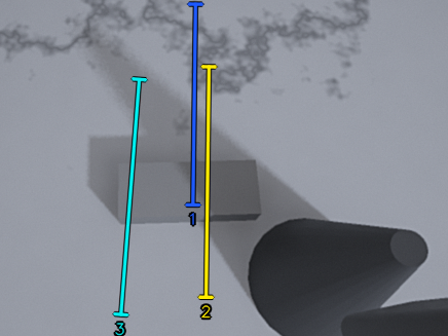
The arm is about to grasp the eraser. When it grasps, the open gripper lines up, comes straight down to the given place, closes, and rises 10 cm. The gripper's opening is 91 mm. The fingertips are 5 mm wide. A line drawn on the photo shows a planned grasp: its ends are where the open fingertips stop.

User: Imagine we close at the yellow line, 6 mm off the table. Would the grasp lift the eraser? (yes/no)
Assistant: yes
